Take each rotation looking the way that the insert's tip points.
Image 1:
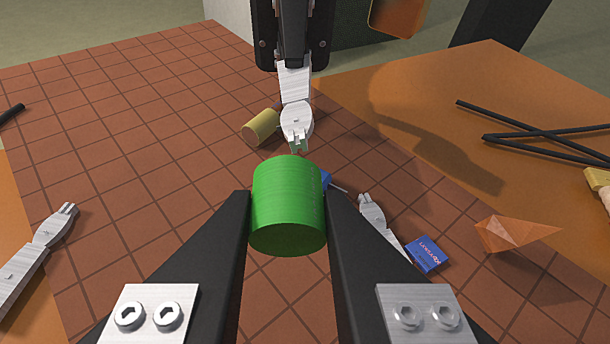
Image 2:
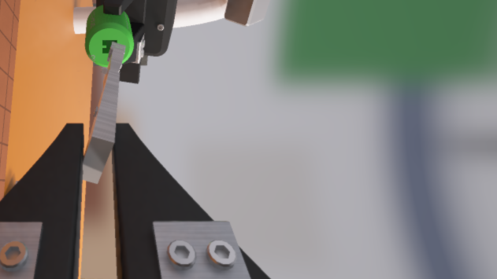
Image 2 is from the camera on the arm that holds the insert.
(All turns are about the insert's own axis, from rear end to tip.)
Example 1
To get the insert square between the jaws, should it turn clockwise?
No
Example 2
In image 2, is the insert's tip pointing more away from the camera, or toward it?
Away
